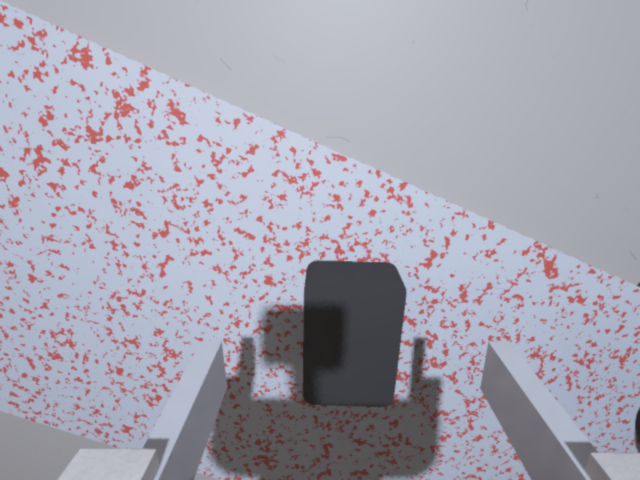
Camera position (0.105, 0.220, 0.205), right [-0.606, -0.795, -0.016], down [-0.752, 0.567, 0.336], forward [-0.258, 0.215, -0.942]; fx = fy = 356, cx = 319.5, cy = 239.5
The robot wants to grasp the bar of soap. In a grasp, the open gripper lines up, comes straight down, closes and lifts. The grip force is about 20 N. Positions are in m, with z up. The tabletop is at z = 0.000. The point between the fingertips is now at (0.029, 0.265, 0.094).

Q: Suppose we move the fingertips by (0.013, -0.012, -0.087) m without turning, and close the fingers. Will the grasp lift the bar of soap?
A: No

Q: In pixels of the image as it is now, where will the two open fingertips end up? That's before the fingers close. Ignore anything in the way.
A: (264, 240) and (428, 240)

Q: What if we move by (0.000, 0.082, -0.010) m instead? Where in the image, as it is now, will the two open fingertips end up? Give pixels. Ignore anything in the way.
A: (98, 435) and (310, 437)

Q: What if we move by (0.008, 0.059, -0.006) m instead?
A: (114, 408) and (341, 409)

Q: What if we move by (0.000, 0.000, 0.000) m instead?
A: (225, 361) and (481, 362)

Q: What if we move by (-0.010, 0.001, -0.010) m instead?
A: (246, 362) and (480, 363)

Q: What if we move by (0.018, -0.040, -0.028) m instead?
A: (285, 241) and (518, 240)

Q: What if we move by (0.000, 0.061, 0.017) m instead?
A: (92, 473) and (352, 475)

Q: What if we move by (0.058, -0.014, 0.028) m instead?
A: (84, 255) and (465, 254)
